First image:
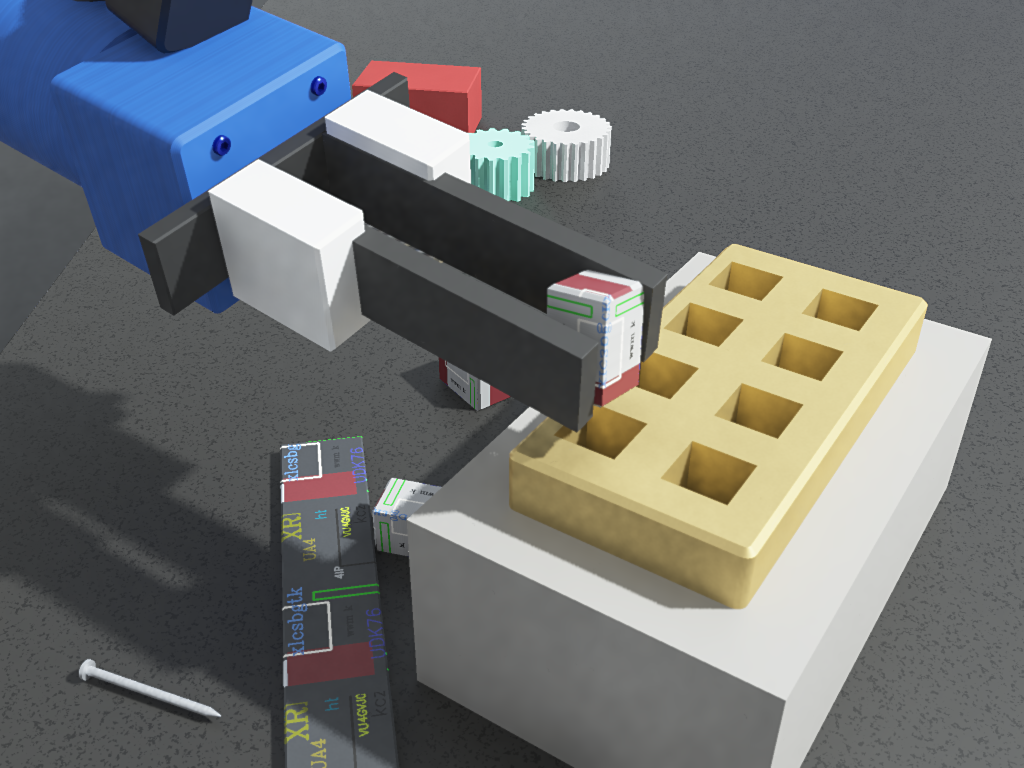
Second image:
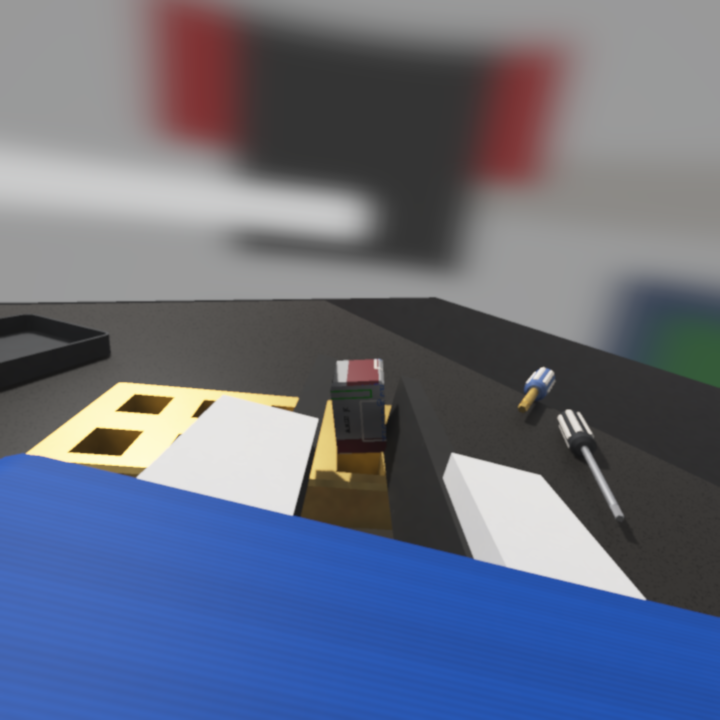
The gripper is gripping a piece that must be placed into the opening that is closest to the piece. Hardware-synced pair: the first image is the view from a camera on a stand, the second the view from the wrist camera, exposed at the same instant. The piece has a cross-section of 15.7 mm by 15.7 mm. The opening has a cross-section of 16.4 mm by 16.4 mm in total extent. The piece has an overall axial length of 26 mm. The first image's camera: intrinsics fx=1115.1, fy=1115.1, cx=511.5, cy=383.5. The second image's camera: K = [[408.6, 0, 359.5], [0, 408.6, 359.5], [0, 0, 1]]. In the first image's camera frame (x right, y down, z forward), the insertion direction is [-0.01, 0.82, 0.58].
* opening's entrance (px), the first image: [600, 429]
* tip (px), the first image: [591, 390]
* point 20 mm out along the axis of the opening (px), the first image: [605, 359]
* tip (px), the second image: [362, 439]
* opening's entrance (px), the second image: [359, 459]
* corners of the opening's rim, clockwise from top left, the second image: [336, 445], [381, 448], [385, 475], [336, 472]
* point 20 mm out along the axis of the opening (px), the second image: [366, 408]
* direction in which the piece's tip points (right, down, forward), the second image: [0.06, 0.90, 0.44]
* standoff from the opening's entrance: 10 mm
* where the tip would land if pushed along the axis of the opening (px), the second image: [359, 465]
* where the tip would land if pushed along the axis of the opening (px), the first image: [589, 423]
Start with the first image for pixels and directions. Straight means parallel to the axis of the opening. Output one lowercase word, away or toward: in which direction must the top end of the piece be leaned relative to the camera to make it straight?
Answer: toward
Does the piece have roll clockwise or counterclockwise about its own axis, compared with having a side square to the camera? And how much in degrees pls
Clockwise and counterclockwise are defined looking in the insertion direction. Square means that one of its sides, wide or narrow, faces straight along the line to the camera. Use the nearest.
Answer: clockwise, 32.1 degrees
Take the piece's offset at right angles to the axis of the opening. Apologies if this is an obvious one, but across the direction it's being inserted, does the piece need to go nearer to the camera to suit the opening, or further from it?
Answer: nearer
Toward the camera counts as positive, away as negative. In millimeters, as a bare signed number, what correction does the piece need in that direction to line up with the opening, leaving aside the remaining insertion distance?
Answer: 2
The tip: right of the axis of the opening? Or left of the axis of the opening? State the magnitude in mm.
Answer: left, 3 mm
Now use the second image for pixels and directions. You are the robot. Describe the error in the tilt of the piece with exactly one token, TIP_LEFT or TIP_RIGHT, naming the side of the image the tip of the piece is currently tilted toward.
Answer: TIP_RIGHT
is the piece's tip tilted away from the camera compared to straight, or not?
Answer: yes
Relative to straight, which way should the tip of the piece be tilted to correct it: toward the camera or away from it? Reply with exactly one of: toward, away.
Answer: toward
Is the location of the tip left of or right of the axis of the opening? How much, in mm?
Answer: 0 mm
